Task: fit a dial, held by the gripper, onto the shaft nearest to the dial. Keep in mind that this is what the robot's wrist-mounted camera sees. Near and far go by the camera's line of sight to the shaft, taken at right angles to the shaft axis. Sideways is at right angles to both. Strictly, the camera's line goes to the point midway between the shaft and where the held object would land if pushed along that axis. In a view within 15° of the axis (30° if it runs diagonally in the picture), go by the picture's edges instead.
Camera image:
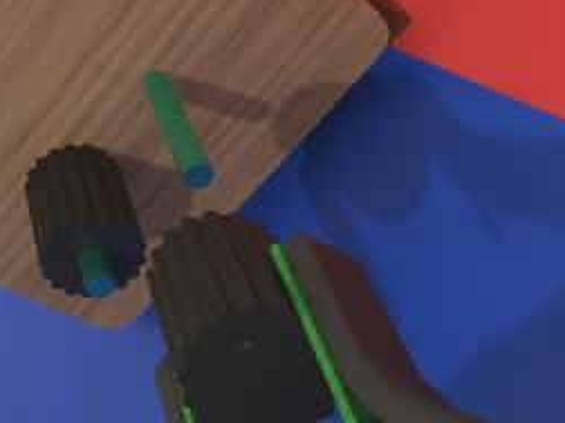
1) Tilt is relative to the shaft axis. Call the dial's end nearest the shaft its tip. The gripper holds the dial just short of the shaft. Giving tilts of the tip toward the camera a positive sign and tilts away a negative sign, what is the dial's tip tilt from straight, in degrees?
-13°
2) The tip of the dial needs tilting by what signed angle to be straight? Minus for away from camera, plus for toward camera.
+13°
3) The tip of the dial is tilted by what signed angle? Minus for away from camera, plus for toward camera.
-13°
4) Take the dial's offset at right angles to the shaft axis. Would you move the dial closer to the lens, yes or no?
No
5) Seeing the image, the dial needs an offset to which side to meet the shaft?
The right
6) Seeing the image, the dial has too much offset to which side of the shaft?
The left
